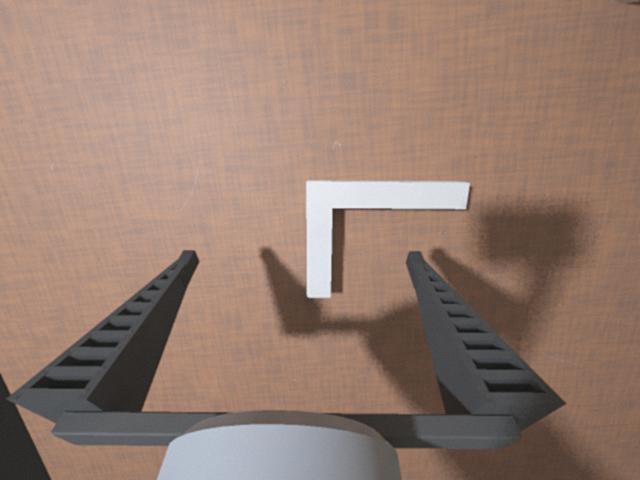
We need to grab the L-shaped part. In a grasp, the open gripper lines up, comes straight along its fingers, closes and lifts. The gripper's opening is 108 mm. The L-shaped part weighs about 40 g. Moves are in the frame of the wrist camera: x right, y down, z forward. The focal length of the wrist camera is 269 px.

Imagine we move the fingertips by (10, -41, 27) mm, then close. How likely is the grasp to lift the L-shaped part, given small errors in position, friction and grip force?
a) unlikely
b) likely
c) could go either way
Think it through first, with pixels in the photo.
Open fingertips: (233, 186) and (407, 187)
Their height above the table: 15 mm
Way in: a finger hits the L-shaped part at (417, 196).
Answer: a

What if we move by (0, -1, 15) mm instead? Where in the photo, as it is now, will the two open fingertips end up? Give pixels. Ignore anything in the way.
(209, 251) and (398, 252)

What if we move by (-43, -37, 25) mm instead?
(146, 193) and (322, 194)

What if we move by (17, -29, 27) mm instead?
(246, 206) and (420, 206)

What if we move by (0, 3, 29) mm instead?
(218, 257) and (391, 258)
